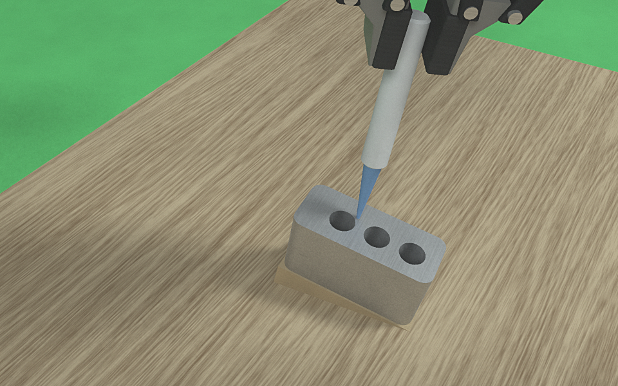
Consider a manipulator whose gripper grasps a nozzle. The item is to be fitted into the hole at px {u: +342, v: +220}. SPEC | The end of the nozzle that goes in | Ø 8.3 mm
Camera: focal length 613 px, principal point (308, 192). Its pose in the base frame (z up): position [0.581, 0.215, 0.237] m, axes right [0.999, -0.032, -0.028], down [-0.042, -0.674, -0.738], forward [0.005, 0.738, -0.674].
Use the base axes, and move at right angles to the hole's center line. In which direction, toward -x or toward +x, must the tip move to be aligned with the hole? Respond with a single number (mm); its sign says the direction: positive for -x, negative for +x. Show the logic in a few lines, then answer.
Move to the right ≈ -6.2 mm, along [0.94, -0.29, -0.19]
Move further from the camera ≈ -4.5 mm, along [0.30, 0.95, 0.04]
x: -6.2 × 0.94 + -4.5 × 0.3 = -7.2 mm
Final answer: 7.2
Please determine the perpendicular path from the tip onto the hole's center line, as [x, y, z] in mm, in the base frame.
[-7.2, -2.5, 1.1]
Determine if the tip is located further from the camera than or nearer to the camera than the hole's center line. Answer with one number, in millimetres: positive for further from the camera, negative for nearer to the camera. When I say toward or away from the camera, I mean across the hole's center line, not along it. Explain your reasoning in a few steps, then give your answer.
Tip at (358, 217), hole at (342, 220)
Gap along the axis ≈ 0.3 mm
Pushed straight in, it lands at (357, 217)
Its miss has a component of 7.5 px further from the camera
Scale that way ≈ 1.66 px/mm
Offset = 7.5 / 1.66 = 4.5 mm
Final answer: 4.5
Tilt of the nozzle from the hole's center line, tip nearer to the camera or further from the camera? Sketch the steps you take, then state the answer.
If it were straight, the nozzle would be seen about 42° from end-on
It's seen about 50° from end-on
Its tail end leans 50 - 42 = 8° further from the camera, so its tip points nearer to the camera
Final answer: Nearer
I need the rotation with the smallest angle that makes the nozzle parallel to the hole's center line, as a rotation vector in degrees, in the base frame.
[8, -1, -2]
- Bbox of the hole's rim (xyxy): [329, 210, 355, 231]
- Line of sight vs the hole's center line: 42°
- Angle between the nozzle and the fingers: 10°
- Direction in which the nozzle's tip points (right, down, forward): [-0.16, 0.77, 0.62]
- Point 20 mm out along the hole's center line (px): (351, 190)
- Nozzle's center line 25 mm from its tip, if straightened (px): (370, 179)
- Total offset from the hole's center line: 7.7 mm
